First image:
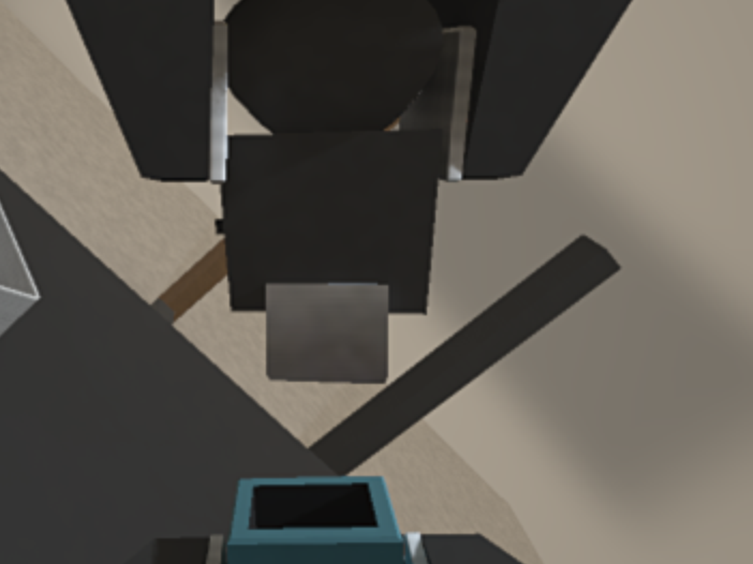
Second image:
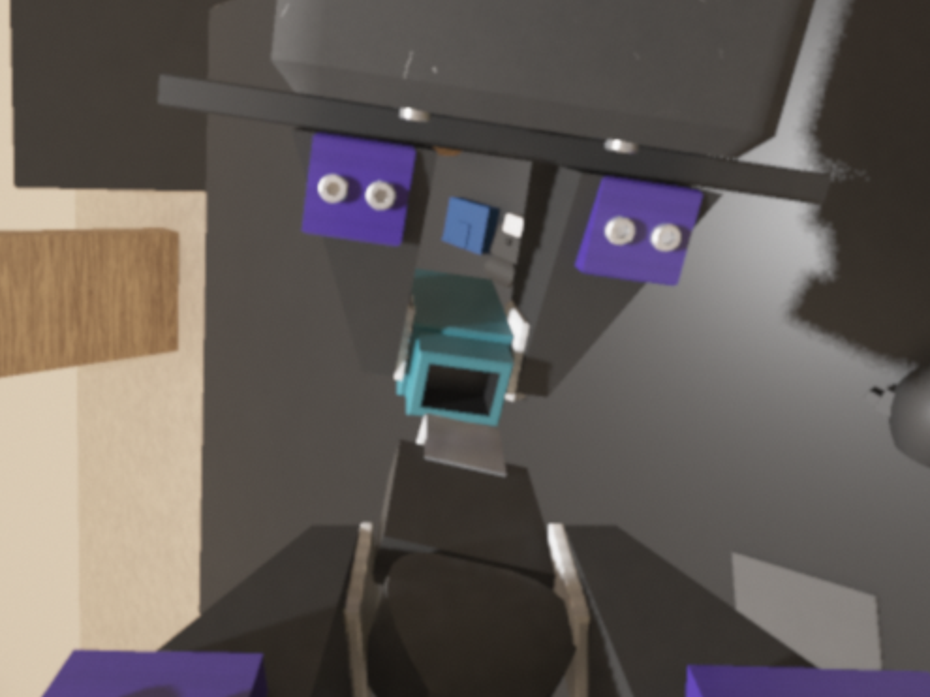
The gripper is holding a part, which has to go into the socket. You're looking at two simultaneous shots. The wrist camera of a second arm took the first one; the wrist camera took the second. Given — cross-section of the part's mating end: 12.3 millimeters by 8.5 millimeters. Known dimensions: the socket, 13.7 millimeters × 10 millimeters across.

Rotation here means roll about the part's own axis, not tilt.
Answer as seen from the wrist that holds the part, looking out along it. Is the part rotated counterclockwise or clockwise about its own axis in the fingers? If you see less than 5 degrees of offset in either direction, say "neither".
Clockwise

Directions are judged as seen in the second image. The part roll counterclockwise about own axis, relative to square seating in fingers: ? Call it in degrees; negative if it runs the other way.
-17

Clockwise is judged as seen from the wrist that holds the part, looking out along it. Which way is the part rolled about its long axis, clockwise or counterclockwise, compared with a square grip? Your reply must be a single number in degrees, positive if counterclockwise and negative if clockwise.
-17
